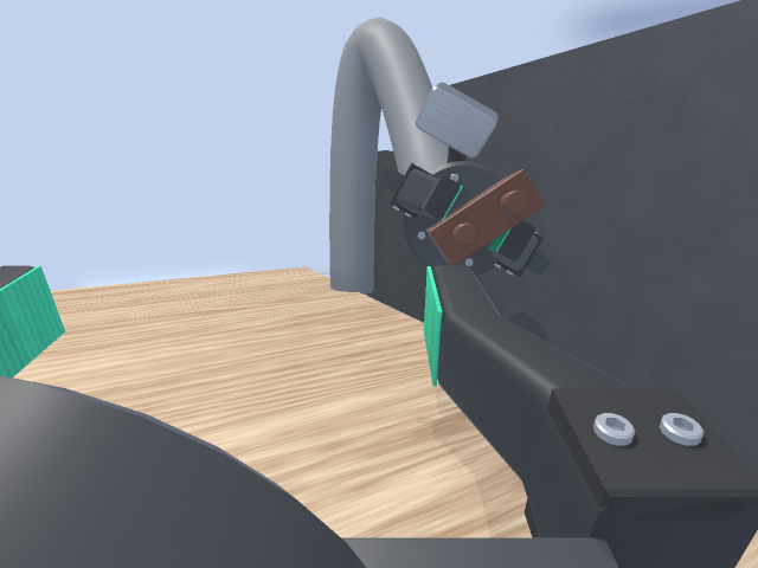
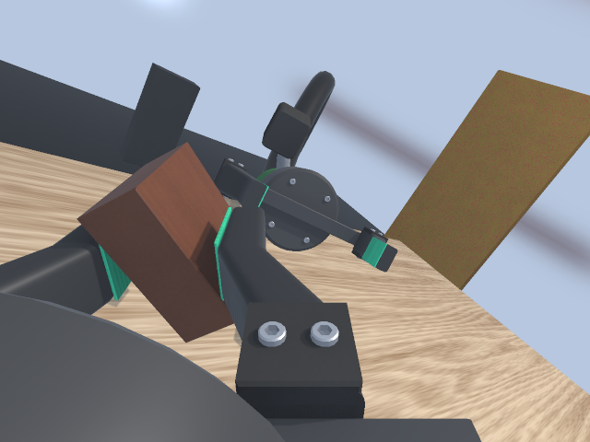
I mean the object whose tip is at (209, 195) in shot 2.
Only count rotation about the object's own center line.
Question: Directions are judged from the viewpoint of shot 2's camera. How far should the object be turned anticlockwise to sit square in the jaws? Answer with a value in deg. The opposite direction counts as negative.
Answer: -27
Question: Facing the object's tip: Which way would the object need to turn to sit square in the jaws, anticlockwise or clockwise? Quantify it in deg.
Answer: anticlockwise, 27 deg
